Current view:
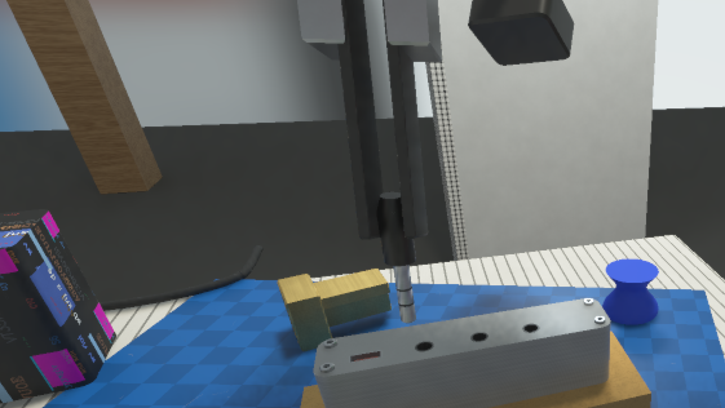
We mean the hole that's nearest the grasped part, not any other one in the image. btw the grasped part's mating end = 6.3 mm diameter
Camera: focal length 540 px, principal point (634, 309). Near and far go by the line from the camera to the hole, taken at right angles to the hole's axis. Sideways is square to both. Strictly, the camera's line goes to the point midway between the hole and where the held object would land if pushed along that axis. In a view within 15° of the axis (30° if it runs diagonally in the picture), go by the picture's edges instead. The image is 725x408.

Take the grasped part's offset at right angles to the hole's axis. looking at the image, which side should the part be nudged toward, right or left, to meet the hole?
right

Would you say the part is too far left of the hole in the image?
Yes

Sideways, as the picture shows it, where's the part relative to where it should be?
Too far left

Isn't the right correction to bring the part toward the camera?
Yes

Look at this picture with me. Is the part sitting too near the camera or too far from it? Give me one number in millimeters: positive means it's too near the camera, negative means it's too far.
-2 mm

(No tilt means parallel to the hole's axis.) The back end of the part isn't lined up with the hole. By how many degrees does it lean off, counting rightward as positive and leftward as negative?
+3°

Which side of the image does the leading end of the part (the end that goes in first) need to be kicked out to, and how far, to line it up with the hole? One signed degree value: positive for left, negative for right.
-3°

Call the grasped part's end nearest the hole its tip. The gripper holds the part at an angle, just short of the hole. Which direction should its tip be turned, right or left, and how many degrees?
Right, 3 degrees
